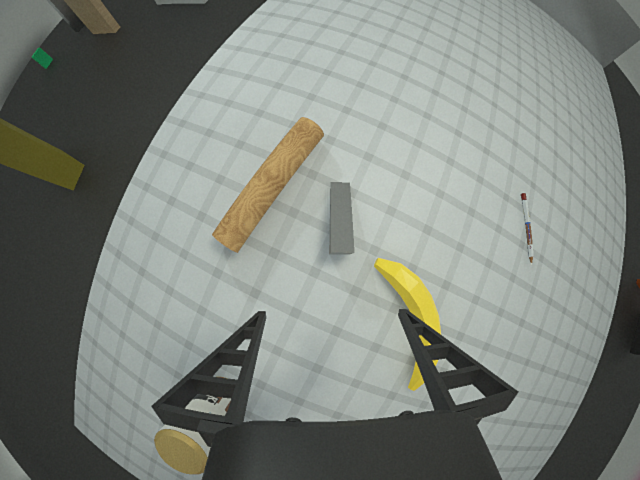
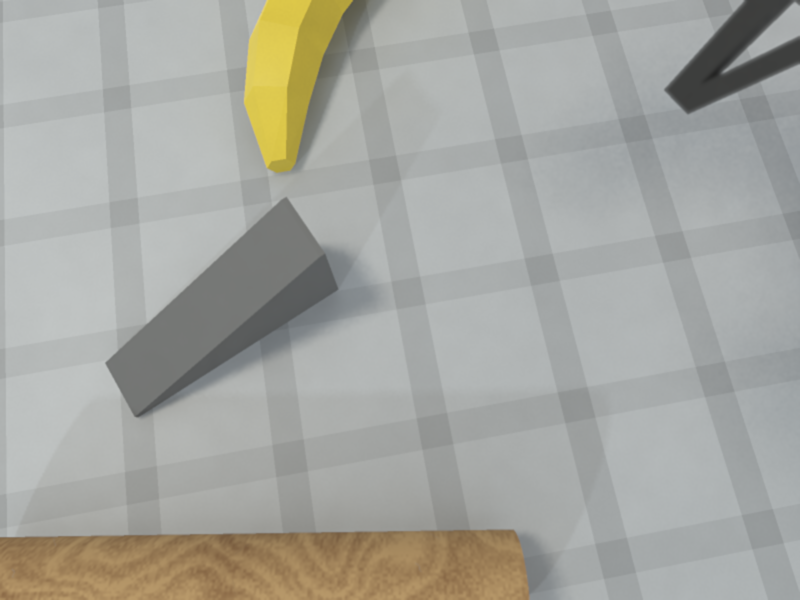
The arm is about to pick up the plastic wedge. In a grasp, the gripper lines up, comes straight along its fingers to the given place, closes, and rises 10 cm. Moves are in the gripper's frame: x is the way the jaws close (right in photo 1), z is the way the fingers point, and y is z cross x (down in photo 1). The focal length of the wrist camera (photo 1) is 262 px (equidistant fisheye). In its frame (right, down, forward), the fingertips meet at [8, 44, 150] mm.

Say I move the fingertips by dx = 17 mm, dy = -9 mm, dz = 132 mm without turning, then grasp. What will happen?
It's held firmly, and lifts cleanly.

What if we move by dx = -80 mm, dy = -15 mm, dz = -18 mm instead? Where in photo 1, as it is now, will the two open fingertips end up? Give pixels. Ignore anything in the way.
[133, 301] and [258, 312]

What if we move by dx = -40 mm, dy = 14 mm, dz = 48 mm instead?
[229, 292] and [328, 293]

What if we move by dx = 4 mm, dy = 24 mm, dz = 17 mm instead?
[279, 327] and [392, 325]

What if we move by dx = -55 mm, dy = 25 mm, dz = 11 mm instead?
[198, 329] and [308, 335]

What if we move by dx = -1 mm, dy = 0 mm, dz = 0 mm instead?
[264, 314] and [397, 312]

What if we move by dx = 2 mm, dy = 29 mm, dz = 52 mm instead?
[281, 307] and [378, 305]

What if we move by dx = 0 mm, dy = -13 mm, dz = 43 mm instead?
[274, 265] and [384, 264]

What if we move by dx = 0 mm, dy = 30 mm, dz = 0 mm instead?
[270, 350] and [391, 347]
